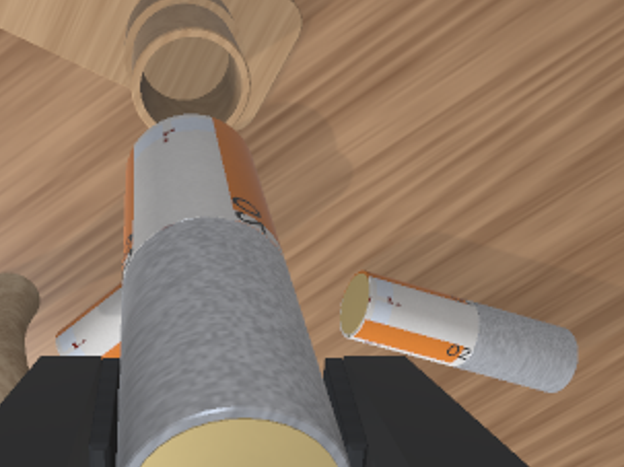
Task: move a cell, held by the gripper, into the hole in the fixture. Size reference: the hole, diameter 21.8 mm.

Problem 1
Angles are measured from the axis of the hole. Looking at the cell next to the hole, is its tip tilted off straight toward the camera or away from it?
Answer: Its tip is tilted off toward the camera.

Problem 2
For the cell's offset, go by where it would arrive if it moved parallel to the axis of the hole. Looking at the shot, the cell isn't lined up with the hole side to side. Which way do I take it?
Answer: Right

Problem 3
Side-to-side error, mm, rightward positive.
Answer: -3.1 mm

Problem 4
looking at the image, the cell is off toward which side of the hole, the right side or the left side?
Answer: the left side

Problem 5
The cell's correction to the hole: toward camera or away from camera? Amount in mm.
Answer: Toward camera, 1.8 mm.

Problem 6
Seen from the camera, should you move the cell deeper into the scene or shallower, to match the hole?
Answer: Shallower
